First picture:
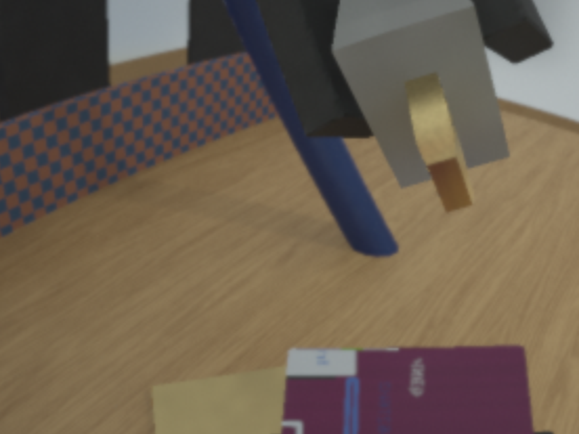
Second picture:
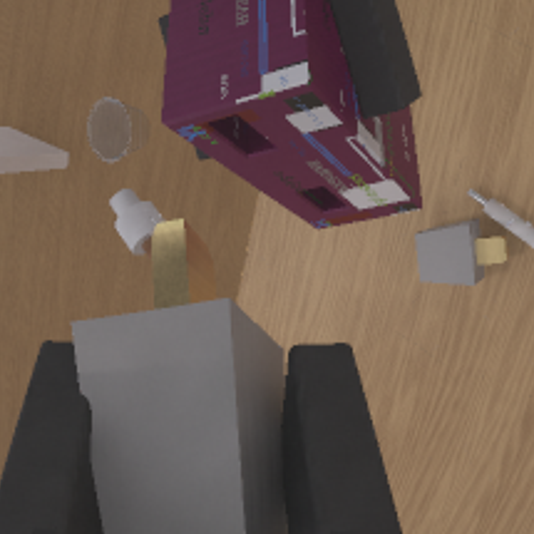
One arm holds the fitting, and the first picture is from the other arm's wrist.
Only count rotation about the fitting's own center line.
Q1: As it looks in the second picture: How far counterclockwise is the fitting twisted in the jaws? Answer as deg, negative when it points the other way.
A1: 18
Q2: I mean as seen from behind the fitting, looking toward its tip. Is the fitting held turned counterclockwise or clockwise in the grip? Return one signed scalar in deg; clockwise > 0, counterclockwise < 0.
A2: -18
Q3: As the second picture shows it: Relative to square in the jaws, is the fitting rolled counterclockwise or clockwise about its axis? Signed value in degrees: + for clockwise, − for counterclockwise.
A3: -18
